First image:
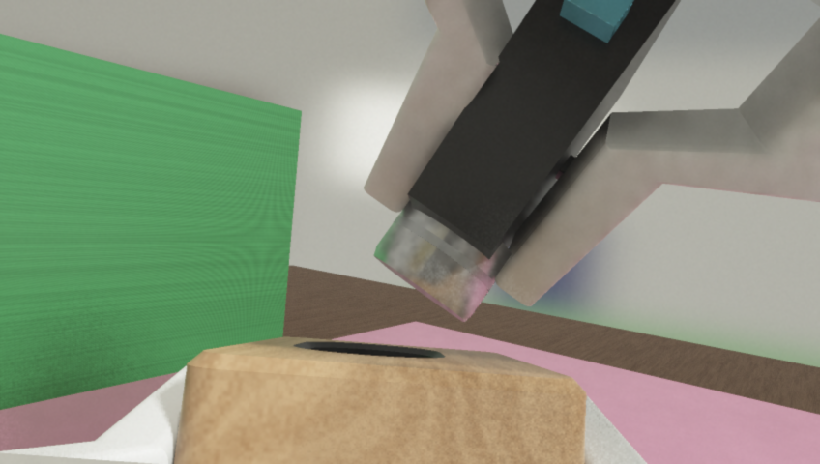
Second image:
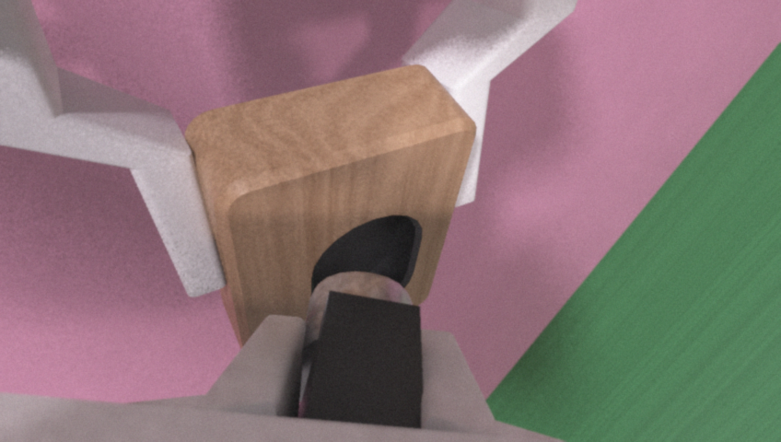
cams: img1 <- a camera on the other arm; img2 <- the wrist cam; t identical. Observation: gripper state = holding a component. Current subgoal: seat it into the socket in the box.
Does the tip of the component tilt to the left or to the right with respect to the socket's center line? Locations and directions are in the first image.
left
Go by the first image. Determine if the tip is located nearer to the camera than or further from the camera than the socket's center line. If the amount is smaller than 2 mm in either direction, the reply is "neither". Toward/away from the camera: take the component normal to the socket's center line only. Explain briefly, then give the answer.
The first image: tip at (420, 290), socket at (371, 348)
The second image: tip at (356, 317), socket at (366, 274)
Let g be the gap along the axis, d the offset away from the first image's camera, and s the offset to the right in the first image
s ≈ 6.9 mm
In the first image it looks 9.1 mm out along the axis: 1.0 g + 0.05 d = 9.1
In the second image it looks 5.3 mm out along the axis: 0.88 g + 0.45 d - 0.17 s = 5.3
Solving: g = 9.3 mm, d = -3.8 mm
Answer: nearer
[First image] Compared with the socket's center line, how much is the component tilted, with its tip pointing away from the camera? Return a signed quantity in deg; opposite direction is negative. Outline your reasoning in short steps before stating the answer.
If it were straight, the component would be seen about 93° from end-on
It's seen about 91° from end-on
Its tail end leans 93 - 91 = 2° nearer to the camera, so its tip points further from the camera
Answer: 2
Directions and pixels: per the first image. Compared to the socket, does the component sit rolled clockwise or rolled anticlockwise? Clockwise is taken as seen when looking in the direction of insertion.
clockwise
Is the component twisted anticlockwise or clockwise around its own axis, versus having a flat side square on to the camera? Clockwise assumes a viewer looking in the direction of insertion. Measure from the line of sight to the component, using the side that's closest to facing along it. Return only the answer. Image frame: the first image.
clockwise
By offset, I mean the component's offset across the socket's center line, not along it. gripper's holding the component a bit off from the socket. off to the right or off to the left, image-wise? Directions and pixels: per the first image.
to the right
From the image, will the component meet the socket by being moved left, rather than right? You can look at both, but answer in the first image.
Yes
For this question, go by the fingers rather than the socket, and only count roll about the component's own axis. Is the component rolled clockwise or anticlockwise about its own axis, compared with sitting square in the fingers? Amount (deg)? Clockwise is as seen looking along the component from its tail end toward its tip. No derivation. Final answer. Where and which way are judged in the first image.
clockwise, 8°
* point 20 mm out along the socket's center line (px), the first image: (381, 222)
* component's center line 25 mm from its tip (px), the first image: (514, 158)
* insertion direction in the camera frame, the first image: [-0.07, 0.99, -0.15]
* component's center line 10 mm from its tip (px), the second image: (350, 371)
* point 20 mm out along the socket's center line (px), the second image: (419, 365)
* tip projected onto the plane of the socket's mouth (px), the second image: (333, 275)
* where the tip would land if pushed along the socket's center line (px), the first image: (416, 353)
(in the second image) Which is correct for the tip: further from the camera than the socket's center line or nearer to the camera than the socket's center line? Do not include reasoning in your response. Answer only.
nearer
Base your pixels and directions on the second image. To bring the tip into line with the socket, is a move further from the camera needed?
yes
